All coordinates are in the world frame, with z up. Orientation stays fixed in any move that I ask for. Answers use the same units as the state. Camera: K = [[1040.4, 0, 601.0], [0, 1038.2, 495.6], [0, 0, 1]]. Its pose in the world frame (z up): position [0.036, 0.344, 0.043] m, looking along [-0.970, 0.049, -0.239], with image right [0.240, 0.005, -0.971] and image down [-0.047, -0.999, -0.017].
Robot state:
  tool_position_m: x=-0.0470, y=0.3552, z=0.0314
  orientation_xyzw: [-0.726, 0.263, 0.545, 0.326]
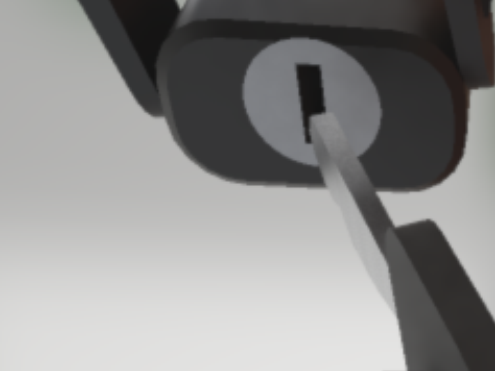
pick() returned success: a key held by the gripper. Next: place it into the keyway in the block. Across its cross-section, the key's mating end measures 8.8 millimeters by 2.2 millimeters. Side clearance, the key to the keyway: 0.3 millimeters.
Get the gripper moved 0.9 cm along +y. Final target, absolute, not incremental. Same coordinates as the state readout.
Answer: x=-0.0470, y=0.3642, z=0.0314
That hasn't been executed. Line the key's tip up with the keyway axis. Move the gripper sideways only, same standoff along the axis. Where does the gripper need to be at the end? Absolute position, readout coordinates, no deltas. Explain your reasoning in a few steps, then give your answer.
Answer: Now at x=-0.0470, y=0.3552, z=0.0314
Move by x=-0.0011, y=-0.0006, z=0.0022
x: -0.0470 - 0.0011 = -0.0481
y: 0.3552 - 0.0006 = 0.3546
z: 0.0314 + 0.0022 = 0.0336
Answer: x=-0.0481, y=0.3546, z=0.0336
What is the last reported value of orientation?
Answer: [-0.726, 0.263, 0.545, 0.326]
